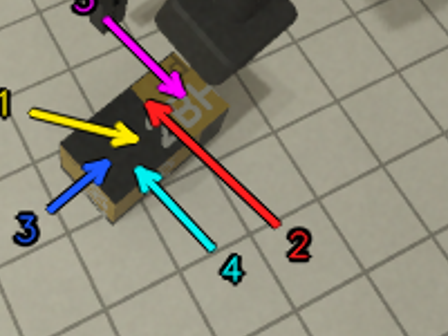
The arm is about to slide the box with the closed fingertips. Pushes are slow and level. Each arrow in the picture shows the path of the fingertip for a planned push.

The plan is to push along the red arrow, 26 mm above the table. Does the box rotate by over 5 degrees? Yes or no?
Yes
